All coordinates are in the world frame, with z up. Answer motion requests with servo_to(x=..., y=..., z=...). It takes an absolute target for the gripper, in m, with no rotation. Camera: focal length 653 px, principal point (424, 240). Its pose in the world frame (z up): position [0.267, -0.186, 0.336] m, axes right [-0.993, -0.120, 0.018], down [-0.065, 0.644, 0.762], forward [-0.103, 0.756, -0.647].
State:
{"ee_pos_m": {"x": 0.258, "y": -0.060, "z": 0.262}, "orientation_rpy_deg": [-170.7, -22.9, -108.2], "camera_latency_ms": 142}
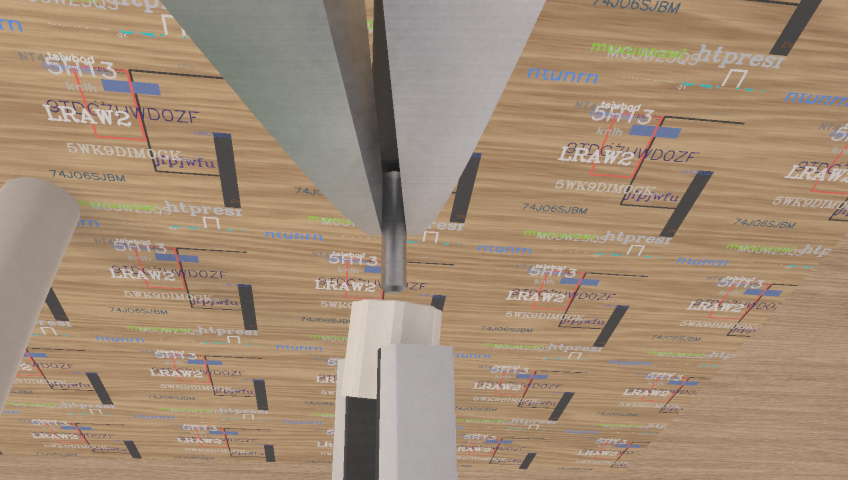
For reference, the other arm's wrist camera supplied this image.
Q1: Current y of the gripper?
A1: -0.060 m
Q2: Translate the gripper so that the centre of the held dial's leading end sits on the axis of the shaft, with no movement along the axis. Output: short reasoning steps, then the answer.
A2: Now at {"x": 0.258, "y": -0.060, "z": 0.262}
Move by {"x": 0.001, "y": 0.002, "z": -0.001}
x: 0.258 + 0.001 = 0.259
y: -0.060 + 0.002 = -0.058
z: 0.262 - 0.001 = 0.261
Answer: servo_to(x=0.259, y=-0.058, z=0.261)
